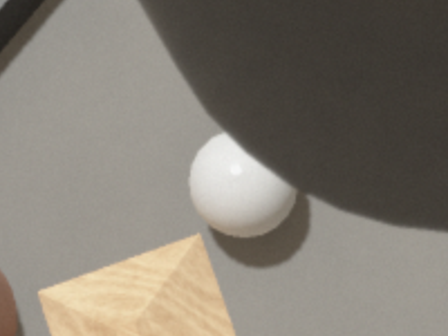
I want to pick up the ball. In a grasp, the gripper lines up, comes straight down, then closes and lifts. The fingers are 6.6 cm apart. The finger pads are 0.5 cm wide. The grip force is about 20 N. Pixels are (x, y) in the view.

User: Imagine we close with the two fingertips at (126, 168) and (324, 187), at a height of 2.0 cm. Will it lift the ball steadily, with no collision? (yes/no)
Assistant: yes
